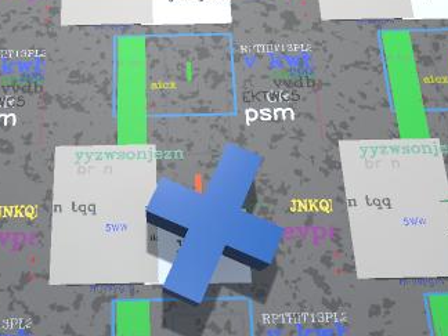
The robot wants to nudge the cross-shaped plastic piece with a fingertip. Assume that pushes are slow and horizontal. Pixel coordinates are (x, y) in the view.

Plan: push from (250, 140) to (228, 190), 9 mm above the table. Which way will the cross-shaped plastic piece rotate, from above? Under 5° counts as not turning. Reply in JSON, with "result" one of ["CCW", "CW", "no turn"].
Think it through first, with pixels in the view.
In the view, it goes mostly down.
The center of mass is at (211, 225).
The push's line passes through the center of mass.
Pushing down, through the center of mass, slides it with almost no turn.
Answer: {"result": "no turn"}
